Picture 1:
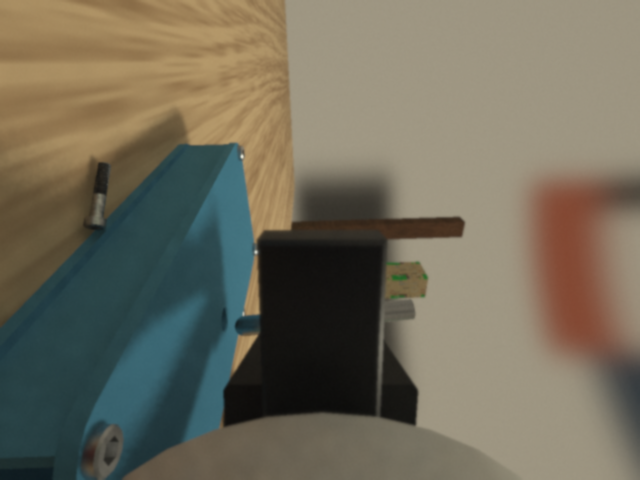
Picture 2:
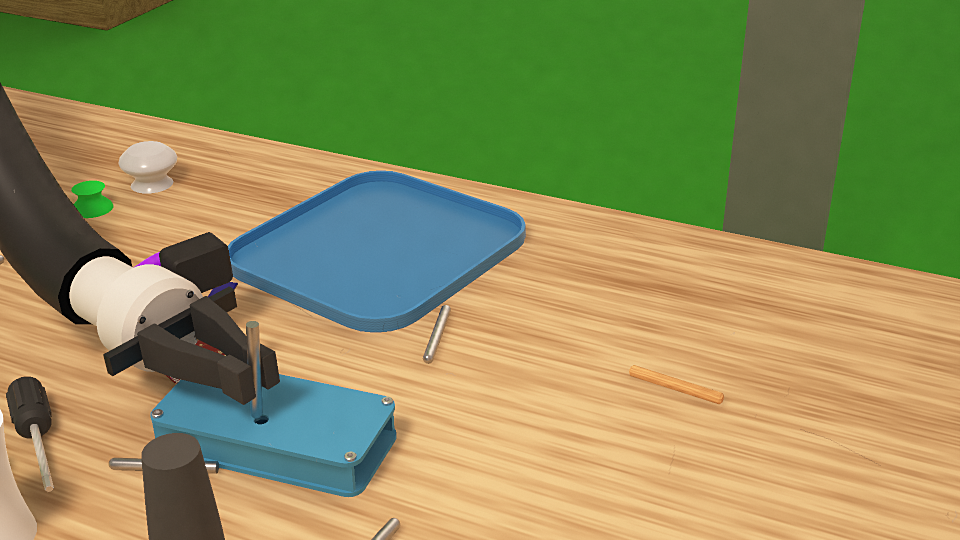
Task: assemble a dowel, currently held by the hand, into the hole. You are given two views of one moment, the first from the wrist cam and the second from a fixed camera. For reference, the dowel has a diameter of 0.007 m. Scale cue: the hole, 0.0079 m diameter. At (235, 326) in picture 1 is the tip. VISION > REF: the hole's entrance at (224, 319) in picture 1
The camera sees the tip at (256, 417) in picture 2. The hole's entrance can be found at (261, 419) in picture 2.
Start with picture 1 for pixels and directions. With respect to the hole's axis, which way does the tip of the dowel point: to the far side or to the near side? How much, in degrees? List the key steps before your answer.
Tip at (235, 326)
50 mm back along its center line: (377, 312)
If it were straight, that would be at (379, 322)
The difference has a component of 0.2 px to the far side
At about 0.53 px/mm, that's 0.2 / 0.53 = 0.4 mm
Its rear end leans asin(0.4 / 50) = 0° that way
So: 0 deg

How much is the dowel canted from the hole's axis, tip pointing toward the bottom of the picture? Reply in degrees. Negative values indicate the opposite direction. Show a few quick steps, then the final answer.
Tip at (235, 326)
50 mm back along its center line: (377, 312)
If it were straight, that would be at (379, 322)
The difference has a component of 9.5 px toward the top of the picture
At about 2.95 px/mm, that's 9.5 / 2.95 = 3.2 mm
Its rear end leans asin(3.2 / 50) = 4° that way, so its tip points toward the bottom of the picture
So: 4

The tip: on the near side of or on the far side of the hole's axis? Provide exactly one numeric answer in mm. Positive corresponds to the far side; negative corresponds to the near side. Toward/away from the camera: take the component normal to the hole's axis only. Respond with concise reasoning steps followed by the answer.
Picture 1: tip at (235, 326), hole at (224, 319)
Picture 2: tip at (256, 417), hole at (261, 419)
Let g be the gap along the axis, d the offset away from picture 1's camera, and s the offset downward in picture 1
s ≈ 2.5 mm
In picture 1 it looks 3.5 mm out along the axis: 0.97 g + 0.25 d = 3.5
In picture 2 it looks 1.6 mm out along the axis: 0.79 g - 0.6 d - 0.11 s = 1.6
Solving: g = 3.3 mm, d = 1.2 mm
So: 1.2
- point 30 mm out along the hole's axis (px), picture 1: (312, 316)
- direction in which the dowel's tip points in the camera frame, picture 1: [-1.00, 0.09, -0.04]
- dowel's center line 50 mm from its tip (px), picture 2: (253, 343)
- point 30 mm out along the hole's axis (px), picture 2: (255, 376)
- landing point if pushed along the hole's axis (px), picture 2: (257, 421)
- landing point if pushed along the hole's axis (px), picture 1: (225, 327)

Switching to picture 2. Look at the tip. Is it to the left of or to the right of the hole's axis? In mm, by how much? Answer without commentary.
left, 2.3 mm

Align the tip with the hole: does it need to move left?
no
